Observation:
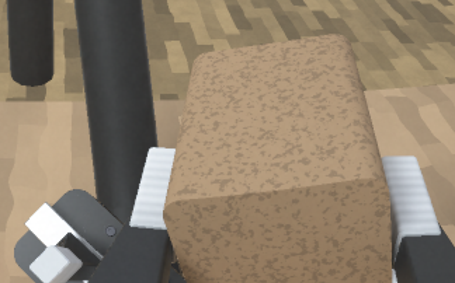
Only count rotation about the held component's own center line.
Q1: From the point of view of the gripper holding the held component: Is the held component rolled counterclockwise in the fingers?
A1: Yes

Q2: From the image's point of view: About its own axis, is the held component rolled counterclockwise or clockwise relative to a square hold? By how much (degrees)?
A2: 12 degrees counterclockwise

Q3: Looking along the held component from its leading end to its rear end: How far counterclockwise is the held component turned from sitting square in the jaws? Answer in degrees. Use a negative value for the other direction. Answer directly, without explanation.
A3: -12
